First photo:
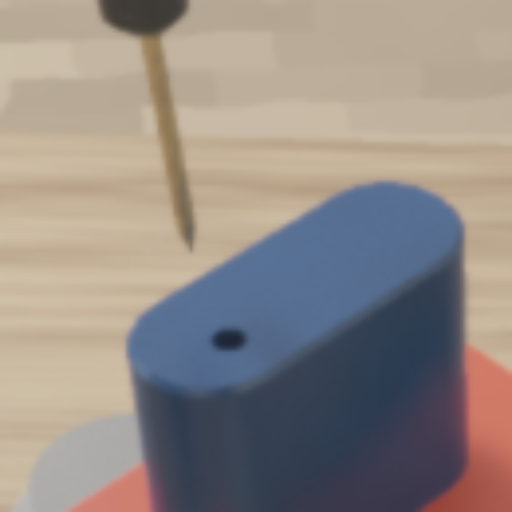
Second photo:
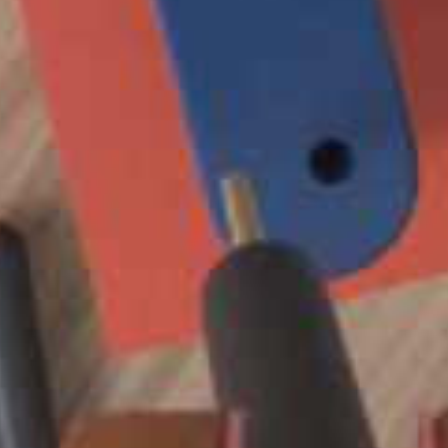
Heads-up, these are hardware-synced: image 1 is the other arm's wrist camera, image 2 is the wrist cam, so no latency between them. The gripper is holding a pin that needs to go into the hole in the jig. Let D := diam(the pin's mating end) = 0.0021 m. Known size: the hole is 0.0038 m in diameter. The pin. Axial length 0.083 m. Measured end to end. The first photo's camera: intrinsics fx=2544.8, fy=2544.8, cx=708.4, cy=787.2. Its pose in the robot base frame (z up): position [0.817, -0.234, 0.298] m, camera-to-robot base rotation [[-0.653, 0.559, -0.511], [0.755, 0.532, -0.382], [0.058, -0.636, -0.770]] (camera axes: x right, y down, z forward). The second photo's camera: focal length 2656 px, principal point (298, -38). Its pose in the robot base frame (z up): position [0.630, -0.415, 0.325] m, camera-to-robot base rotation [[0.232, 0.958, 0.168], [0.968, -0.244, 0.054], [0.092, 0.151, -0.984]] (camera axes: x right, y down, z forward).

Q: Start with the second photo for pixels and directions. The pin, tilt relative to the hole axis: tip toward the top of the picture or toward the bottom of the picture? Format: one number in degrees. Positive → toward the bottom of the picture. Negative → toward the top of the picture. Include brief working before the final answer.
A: Tip at (233, 173)
50 mm back along its center line: (288, 406)
If it were straight, that would be at (289, 362)
The difference has a component of 44.2 px toward the bottom of the picture
At about 15.88 px/mm, that's 44.2 / 15.88 = 2.8 mm
Its back end leans asin(2.8 / 50) = 3° that way, so its tip points toward the top of the picture
So: -3

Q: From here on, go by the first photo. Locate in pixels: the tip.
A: (190, 250)

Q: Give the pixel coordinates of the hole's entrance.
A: (229, 339)

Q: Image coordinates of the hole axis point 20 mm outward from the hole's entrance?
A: (212, 188)

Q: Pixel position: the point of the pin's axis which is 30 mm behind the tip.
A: (145, 13)

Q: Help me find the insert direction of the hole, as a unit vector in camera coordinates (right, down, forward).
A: [-0.06, 0.64, 0.77]

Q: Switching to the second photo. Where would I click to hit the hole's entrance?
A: (331, 161)

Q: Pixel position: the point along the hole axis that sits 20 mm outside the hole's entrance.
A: (359, 221)

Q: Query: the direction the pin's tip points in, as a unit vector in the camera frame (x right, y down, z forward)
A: [-0.09, -0.21, 0.97]

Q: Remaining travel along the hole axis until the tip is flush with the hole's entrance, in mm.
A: 6.0 mm

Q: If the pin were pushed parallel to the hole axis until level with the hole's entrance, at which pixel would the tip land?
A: (228, 156)

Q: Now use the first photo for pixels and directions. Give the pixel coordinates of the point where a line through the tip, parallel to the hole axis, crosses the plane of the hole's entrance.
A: (196, 294)
